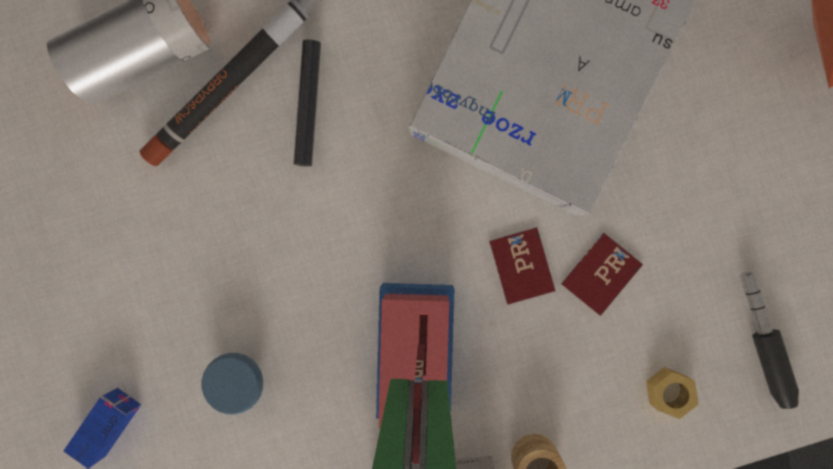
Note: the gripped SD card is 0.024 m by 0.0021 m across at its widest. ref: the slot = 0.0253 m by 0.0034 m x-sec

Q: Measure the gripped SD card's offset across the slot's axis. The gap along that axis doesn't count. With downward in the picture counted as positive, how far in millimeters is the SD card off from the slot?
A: +1.4 mm
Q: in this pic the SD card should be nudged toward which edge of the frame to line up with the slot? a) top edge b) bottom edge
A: a
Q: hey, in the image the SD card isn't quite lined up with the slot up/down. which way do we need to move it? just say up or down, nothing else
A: up
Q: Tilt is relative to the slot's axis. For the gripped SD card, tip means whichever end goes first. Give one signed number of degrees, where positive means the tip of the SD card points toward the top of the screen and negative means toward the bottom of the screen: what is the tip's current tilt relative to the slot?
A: 9
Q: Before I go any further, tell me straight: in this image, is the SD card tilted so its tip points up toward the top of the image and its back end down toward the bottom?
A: Yes
